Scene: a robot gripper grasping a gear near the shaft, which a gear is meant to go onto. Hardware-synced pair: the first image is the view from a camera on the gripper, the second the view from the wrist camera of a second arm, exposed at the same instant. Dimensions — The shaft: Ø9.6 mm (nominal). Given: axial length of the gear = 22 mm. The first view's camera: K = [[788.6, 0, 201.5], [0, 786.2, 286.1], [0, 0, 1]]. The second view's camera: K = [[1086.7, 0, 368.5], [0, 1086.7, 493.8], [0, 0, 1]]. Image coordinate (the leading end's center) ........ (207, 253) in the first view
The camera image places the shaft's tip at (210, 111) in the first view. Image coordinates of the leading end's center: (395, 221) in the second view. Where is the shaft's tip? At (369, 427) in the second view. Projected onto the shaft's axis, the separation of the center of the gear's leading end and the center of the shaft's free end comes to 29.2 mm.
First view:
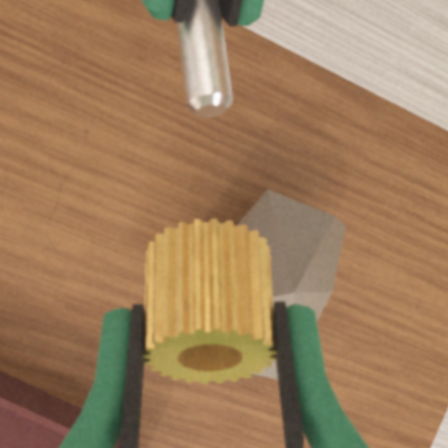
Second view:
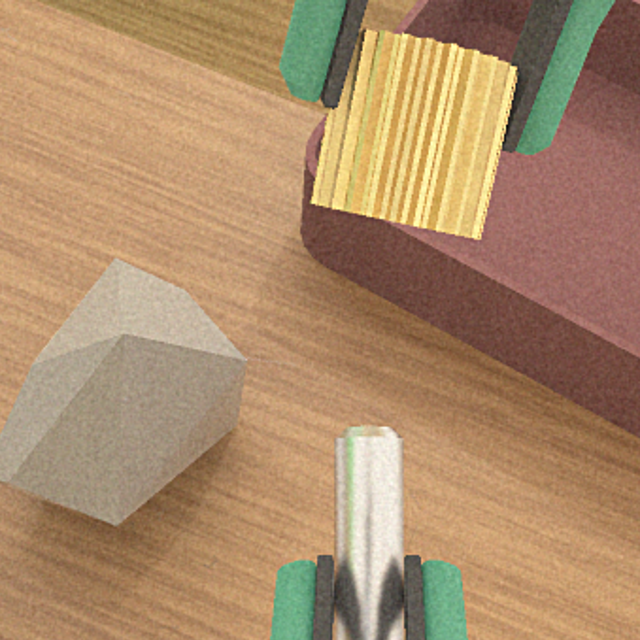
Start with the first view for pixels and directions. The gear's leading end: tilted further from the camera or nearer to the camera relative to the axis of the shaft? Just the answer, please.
further
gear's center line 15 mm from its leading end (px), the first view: (209, 321)
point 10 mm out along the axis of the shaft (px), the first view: (217, 157)
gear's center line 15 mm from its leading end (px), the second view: (418, 110)
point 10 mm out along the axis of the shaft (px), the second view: (369, 355)
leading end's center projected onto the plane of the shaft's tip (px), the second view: (395, 429)
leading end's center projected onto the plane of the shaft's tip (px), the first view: (190, 115)

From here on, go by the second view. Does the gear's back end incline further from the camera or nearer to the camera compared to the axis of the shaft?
nearer
